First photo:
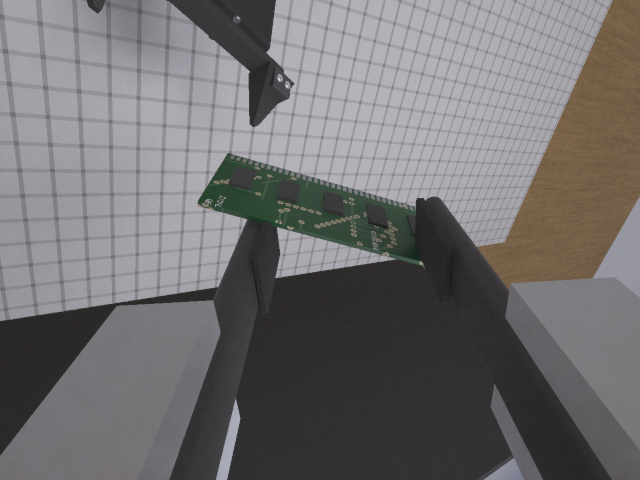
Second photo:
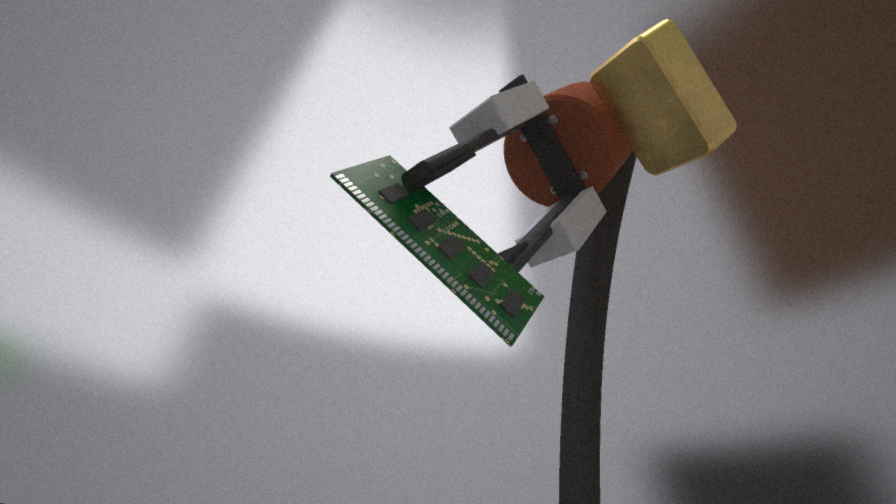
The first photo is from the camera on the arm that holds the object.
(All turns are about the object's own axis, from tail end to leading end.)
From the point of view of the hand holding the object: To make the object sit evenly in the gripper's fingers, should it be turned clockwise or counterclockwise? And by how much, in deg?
Counterclockwise, 21°
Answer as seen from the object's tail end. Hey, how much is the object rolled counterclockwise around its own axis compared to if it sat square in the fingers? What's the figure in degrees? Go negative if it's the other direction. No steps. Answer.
-21
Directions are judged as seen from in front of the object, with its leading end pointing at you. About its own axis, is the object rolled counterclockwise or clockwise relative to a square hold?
Counterclockwise
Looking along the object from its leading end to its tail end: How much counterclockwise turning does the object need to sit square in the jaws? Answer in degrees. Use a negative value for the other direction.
-21
